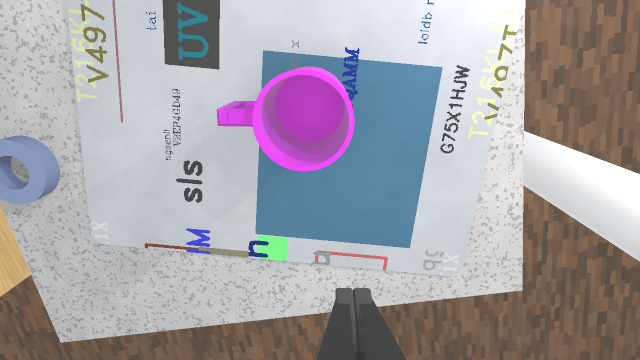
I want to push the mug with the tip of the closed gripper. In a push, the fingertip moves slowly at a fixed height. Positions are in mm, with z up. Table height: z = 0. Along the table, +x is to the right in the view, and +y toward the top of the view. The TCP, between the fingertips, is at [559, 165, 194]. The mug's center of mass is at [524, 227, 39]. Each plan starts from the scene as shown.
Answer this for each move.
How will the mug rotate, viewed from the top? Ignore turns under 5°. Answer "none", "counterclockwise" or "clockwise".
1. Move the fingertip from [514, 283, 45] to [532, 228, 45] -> clockwise
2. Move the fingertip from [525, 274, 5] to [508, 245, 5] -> counterclockwise
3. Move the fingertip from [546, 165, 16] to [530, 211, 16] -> none
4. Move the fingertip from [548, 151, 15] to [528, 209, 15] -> none
